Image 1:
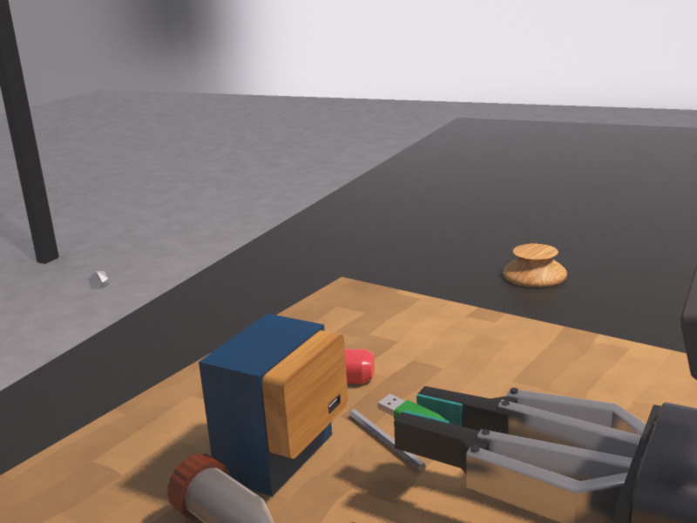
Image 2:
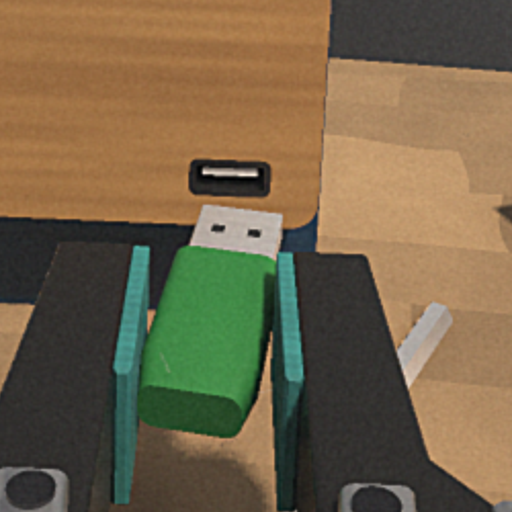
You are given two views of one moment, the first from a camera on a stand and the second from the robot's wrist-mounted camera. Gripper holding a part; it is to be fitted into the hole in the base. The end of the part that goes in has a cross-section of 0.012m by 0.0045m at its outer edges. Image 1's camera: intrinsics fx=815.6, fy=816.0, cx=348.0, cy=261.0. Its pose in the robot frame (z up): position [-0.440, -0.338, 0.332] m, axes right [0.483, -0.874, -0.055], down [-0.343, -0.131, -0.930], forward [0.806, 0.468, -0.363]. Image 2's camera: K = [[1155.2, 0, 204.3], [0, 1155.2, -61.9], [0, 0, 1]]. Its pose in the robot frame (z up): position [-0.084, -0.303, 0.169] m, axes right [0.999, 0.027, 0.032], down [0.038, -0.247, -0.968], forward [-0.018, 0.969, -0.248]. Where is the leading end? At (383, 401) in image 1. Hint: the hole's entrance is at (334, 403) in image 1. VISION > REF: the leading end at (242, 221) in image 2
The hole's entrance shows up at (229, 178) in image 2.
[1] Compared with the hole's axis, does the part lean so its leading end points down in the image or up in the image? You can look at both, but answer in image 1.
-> up

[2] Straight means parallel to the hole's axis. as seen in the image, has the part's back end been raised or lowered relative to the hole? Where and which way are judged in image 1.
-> it's been lowered.

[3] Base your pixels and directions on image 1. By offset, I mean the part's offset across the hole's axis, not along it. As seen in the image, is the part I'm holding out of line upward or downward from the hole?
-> upward

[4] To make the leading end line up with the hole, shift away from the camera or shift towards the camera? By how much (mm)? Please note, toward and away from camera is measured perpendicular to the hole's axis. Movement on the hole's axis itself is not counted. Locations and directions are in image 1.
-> away, 3.7 mm

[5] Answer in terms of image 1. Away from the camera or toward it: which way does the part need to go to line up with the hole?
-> away

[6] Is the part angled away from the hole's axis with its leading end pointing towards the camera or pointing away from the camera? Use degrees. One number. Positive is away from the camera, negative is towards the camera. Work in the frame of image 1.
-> 4

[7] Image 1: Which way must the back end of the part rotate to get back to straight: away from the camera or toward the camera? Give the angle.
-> Away from the camera, 4°
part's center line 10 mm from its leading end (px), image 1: (397, 407)
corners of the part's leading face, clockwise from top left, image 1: (377, 402), (389, 393), (389, 399), (377, 408)
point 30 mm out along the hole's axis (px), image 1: (379, 415)
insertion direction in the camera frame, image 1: [-0.87, -0.13, 0.47]
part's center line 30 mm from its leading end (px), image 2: (203, 360)
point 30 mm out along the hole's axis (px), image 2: (228, 266)
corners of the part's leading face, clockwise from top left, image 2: (202, 203), (282, 213), (281, 238), (202, 228)
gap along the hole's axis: 32.2 mm
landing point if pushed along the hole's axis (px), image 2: (241, 132)
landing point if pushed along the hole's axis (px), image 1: (334, 389)
